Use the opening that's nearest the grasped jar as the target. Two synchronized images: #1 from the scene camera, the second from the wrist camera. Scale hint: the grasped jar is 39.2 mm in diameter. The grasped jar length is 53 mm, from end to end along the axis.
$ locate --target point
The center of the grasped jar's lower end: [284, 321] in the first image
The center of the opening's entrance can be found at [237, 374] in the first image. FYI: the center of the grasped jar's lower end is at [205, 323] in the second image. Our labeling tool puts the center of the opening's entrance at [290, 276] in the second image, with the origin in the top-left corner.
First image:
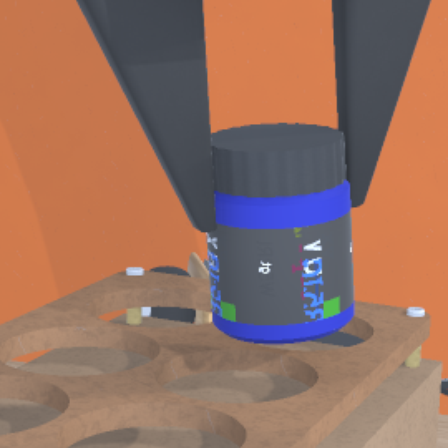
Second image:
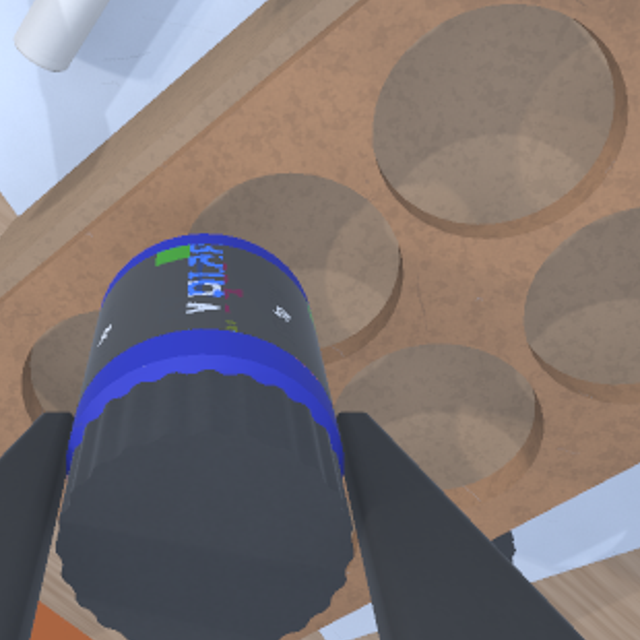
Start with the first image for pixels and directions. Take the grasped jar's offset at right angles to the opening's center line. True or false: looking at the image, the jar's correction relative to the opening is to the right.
False

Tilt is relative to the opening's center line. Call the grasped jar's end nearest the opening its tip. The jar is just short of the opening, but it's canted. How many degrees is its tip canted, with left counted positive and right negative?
-5°

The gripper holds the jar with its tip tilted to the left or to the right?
The tip is tilted to the right.

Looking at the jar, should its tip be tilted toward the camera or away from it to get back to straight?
toward

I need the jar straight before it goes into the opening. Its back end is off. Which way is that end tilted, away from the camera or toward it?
Toward the camera.

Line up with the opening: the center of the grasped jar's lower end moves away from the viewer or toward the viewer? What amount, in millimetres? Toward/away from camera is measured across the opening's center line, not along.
Toward, 10.3 mm

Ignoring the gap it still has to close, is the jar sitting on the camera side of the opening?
No
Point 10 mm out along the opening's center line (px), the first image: [238, 339]
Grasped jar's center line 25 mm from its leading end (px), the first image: [279, 235]
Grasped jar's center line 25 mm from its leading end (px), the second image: [205, 409]
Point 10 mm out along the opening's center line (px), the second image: [289, 302]
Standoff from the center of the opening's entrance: 12.3 mm
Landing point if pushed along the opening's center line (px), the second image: [211, 290]
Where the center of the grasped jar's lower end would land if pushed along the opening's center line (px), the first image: [282, 363]

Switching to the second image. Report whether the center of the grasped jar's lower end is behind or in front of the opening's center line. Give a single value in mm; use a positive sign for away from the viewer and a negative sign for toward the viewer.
5.2
